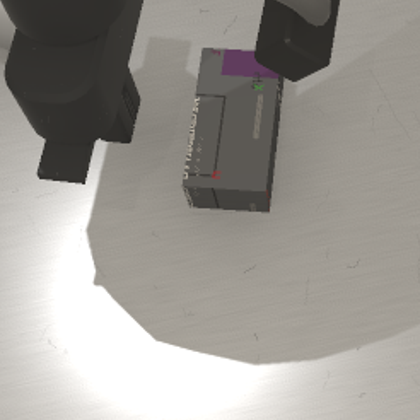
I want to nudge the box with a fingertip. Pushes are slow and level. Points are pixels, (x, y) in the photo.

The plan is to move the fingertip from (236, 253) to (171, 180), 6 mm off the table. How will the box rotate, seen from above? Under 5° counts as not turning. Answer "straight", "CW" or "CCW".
CW
